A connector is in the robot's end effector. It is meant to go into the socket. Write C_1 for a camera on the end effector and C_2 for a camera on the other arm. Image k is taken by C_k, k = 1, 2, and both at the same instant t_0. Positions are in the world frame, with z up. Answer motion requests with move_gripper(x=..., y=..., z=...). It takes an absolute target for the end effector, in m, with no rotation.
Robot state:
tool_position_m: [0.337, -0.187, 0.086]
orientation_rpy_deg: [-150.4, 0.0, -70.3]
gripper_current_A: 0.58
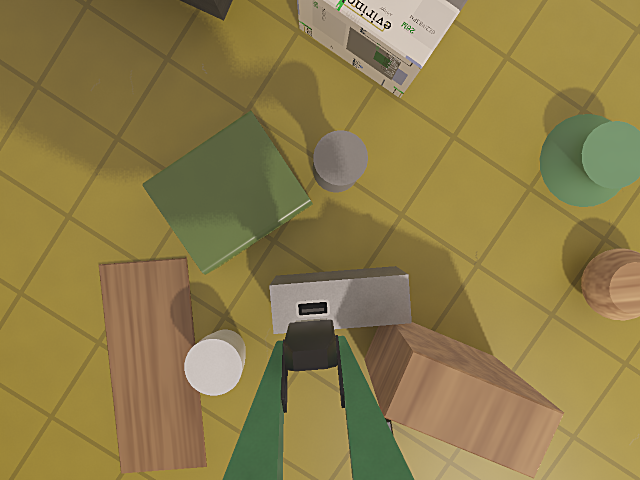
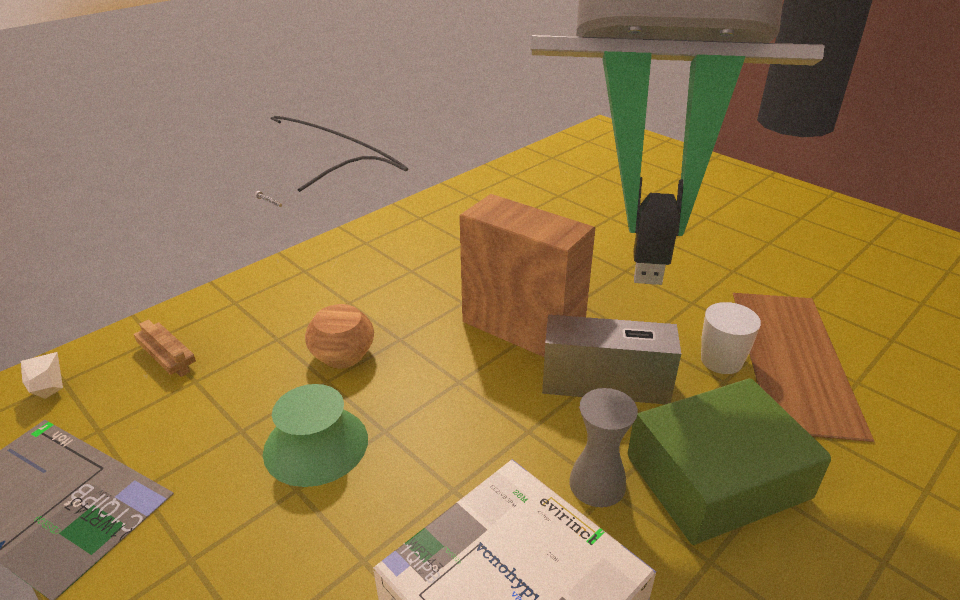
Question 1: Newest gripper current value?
0.58 A
